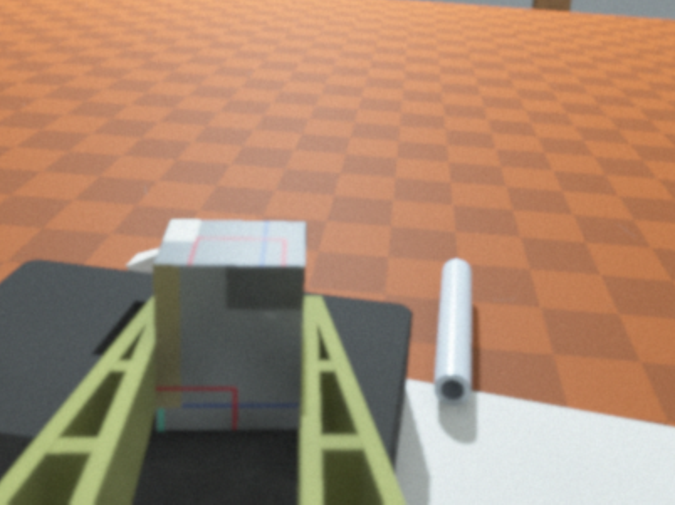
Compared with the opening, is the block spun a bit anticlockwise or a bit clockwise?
anticlockwise

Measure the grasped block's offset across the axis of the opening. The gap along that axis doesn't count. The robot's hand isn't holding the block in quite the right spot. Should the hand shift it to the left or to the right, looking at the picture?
It should shift it to the left.

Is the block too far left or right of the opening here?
right

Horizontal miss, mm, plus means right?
10 mm

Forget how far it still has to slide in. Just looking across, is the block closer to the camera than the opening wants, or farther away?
closer

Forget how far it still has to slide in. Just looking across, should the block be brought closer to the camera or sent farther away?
farther away
